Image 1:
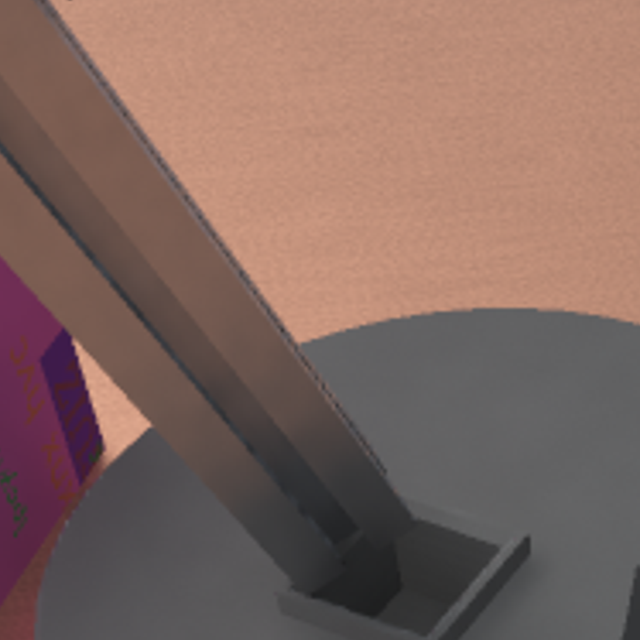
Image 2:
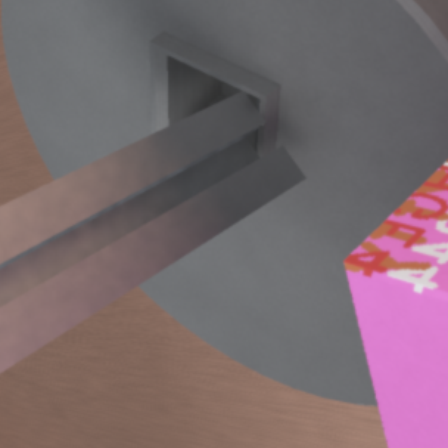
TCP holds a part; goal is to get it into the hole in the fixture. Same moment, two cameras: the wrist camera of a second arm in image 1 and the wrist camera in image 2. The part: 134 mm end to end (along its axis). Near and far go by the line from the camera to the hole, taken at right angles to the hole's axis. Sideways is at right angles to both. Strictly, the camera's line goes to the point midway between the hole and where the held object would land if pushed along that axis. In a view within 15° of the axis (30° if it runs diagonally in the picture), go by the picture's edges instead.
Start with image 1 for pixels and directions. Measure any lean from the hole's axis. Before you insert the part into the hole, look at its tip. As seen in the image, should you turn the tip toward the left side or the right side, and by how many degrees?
The left side, 17 degrees

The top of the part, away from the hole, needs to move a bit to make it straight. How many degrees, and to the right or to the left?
17° to the right

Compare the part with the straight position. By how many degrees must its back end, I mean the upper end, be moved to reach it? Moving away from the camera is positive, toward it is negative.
+12°

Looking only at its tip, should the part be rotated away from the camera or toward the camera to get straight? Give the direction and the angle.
Toward the camera, 12°

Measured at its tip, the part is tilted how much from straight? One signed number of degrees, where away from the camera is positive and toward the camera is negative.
+12°

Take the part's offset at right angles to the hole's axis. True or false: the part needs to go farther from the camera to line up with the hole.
False

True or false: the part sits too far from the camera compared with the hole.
True

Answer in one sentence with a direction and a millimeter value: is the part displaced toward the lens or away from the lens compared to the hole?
It is displaced 7.9 mm away from the lens.

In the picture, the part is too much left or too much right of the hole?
Too much left

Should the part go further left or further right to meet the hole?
right

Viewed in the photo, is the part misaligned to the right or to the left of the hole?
Left

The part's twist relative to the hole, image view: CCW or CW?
CW
